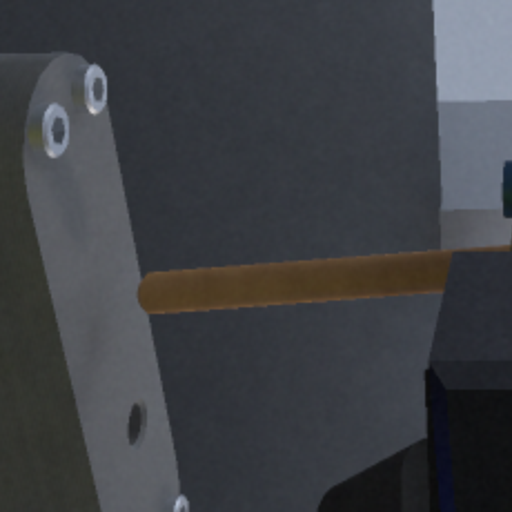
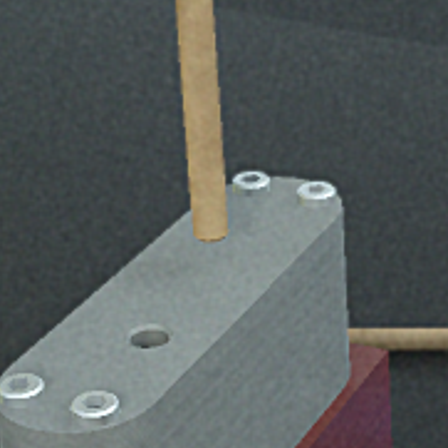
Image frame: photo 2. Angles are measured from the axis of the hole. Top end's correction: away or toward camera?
toward
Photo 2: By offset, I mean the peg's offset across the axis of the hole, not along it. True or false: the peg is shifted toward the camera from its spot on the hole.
False
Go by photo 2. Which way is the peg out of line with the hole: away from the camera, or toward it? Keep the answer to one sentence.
It is out of line away from the camera.
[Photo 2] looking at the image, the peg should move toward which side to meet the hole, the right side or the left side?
the left side
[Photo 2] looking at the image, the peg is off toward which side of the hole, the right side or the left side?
the right side
